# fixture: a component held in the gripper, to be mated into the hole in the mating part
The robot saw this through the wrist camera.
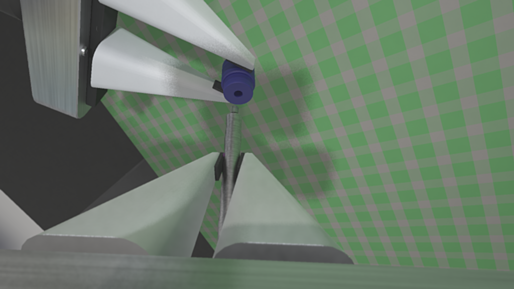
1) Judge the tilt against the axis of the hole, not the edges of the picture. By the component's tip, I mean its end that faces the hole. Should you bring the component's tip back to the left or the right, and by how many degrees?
The left, 2°

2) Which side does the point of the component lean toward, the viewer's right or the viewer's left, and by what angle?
The viewer's right, 2°

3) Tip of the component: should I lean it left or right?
Left.

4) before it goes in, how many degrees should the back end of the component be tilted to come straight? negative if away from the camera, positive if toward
+8°

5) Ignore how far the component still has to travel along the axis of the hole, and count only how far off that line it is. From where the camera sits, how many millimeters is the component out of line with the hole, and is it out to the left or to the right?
1.9 mm, to the left

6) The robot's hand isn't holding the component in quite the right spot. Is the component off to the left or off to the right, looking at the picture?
It's off to the left.

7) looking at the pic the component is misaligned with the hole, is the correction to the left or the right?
to the right
